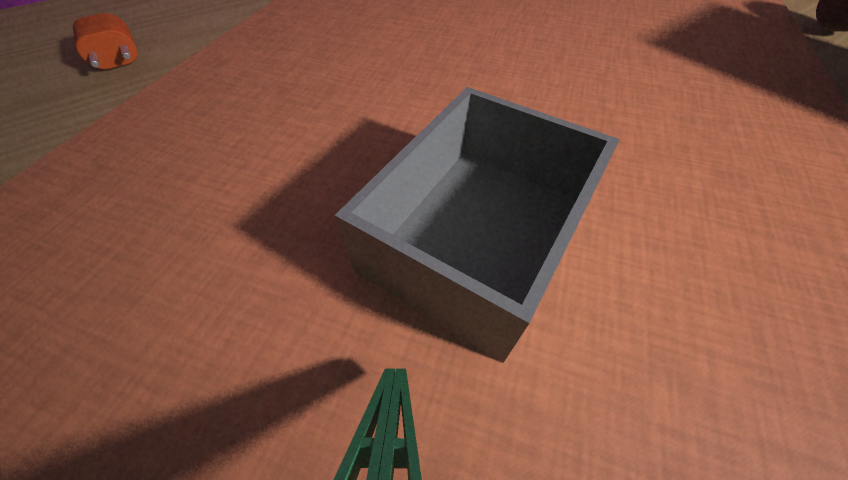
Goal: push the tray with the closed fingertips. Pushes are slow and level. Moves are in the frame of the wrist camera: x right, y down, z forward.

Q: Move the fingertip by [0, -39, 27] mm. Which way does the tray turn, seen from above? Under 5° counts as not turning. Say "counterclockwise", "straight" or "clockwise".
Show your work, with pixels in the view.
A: The push goes from [395, 375] to [400, 253].
In the view, it goes mostly up.
The center of mass is at [481, 214]. Projected to the push's height, it's at [480, 218].
The push's line passes left of the center of mass.
Pushing up, left of the center of mass, turns it clockwise.
Answer: clockwise

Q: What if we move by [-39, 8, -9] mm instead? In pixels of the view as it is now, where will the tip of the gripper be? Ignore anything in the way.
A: [262, 413]

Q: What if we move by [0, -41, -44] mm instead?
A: [377, 256]

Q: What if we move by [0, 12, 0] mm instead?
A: [395, 412]

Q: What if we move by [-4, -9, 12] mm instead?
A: [386, 338]
